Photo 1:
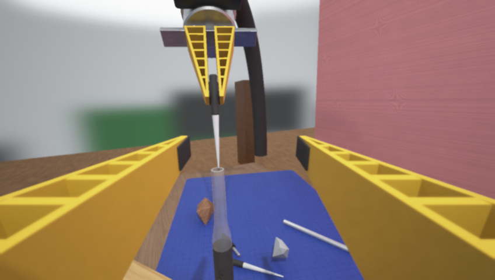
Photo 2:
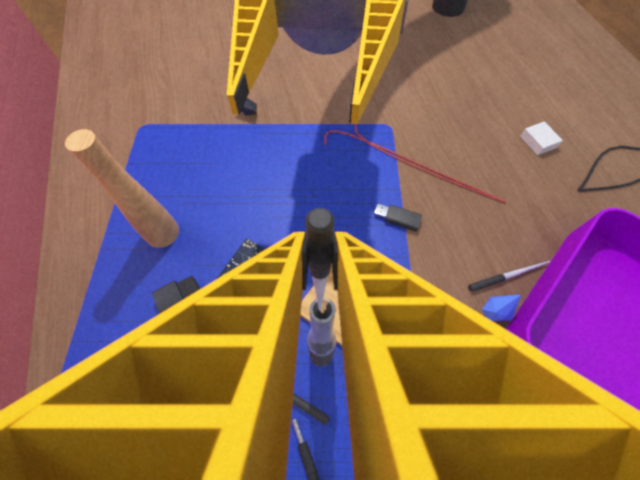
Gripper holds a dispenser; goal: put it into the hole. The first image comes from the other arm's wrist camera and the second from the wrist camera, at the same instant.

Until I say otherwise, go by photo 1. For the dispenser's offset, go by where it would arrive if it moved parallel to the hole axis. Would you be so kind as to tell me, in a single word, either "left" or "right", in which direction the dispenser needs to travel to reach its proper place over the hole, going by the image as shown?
left
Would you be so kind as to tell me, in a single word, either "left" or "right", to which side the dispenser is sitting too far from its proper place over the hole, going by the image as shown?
right
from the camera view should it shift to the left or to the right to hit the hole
to the left
